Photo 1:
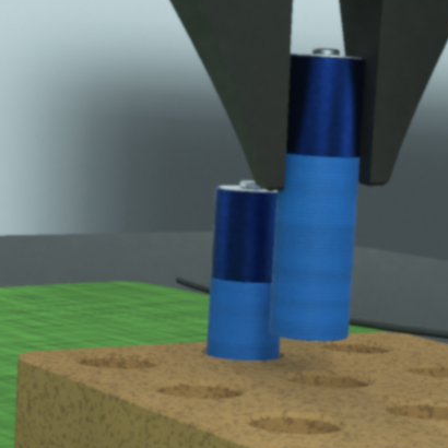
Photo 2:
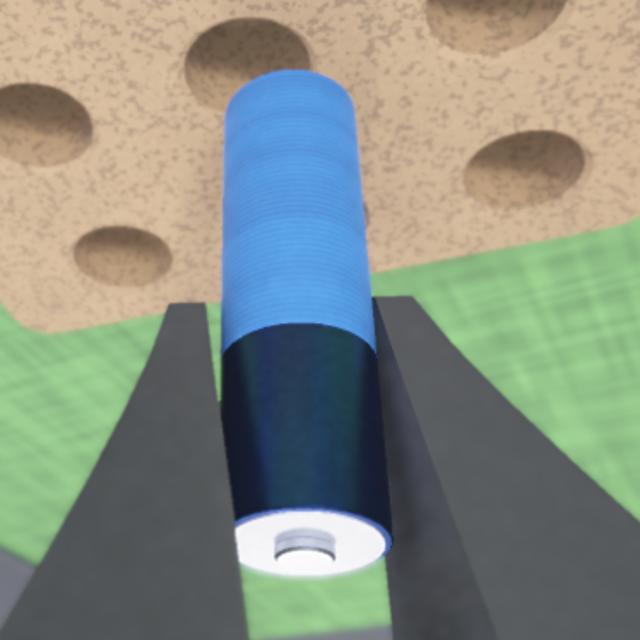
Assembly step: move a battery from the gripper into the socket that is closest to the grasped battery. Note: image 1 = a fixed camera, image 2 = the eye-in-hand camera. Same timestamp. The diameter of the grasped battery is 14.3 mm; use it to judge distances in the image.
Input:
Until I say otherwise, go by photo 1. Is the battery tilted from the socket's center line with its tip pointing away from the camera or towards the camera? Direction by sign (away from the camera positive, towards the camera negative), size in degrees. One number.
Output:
0

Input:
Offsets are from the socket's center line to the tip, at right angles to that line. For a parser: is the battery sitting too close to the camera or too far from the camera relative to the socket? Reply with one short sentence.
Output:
It is too close to the camera.
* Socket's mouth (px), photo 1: [328, 379]
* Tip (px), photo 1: [308, 335]
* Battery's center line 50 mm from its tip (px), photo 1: [325, 56]
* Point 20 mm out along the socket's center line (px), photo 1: [335, 269]
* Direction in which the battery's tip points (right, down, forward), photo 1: [-0.06, 0.99, 0.09]
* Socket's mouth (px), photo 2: [246, 73]
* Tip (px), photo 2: [289, 117]
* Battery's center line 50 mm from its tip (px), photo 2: [304, 546]
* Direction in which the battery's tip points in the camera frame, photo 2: [0.06, -0.82, 0.57]
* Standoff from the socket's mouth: 8.0 mm
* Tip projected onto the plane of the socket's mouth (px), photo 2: [287, 68]
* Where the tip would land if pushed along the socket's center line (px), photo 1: [305, 379]
